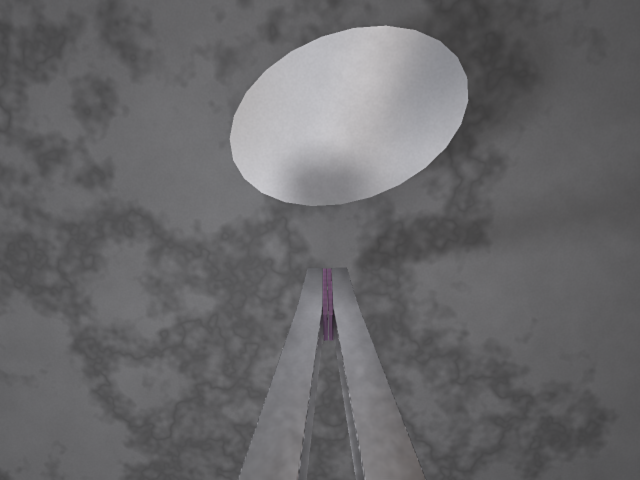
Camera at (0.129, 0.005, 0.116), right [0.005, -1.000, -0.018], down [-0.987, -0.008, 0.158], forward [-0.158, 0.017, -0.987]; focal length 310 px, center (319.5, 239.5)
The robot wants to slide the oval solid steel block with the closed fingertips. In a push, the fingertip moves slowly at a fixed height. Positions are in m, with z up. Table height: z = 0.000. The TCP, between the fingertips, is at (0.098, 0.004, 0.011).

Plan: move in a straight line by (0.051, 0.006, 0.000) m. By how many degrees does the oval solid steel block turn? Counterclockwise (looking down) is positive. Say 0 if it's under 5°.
-18

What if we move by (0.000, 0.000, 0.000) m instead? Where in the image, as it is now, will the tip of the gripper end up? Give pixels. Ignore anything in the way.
(327, 279)

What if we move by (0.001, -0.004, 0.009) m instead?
(339, 286)

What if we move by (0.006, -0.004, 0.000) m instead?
(337, 263)

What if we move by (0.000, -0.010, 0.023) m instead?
(365, 304)
